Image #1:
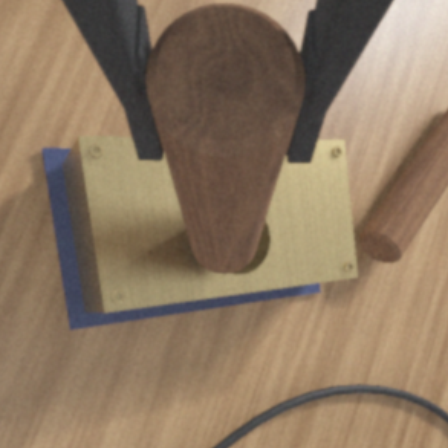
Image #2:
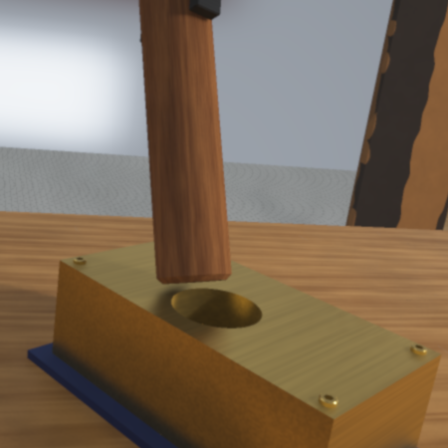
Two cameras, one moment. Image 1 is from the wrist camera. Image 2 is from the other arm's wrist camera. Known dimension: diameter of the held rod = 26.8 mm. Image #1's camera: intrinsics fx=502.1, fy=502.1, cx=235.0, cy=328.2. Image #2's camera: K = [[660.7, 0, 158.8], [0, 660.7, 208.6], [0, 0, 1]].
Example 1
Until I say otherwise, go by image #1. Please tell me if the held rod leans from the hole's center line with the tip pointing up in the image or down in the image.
Down
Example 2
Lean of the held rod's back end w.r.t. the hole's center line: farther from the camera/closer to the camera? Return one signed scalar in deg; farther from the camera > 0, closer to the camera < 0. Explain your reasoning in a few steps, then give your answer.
Tip at (224,242)
50 mm back along its center line: (224,205)
If it were straight, that would be at (292,223)
The difference has a component of 52.6 px closer to the camera
At about 2.75 px/mm, that's 52.6 / 2.75 = 19.1 mm
Its back end leans asin(19.1 / 50) = 22° that way, so its tip points farther from the camera
Answer: -22
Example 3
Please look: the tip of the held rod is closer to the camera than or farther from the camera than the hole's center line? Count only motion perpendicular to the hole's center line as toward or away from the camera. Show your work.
Image #1: tip at (224,242), hole at (238,237)
Image #2: tip at (194,282), hole at (216,307)
Let g be the gap along the axis, d the offset away from image #1's camera, and s the offset downward in image #1
s ≈ 0.5 mm
In image #1 it looks -6.1 mm out along the axis: 0.48 g + 0.88 d = -6.1
In image #2 it looks 7.3 mm out along the axis: 0.91 g - 0.2 d - 0.36 s = 7.3
Solving: g = 6.0 mm, d = -10.2 mm
Answer: Closer
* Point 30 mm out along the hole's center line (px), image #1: (275,226)
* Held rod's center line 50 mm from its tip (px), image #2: (184,144)
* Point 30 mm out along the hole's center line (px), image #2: (229,225)
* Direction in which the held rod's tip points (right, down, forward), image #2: [0.06, 0.99, -0.13]
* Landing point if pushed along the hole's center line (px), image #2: (192,297)
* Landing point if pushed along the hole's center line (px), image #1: (217,244)
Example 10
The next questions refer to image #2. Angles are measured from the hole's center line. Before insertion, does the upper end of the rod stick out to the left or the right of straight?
left
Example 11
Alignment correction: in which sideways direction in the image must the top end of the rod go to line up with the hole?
Right
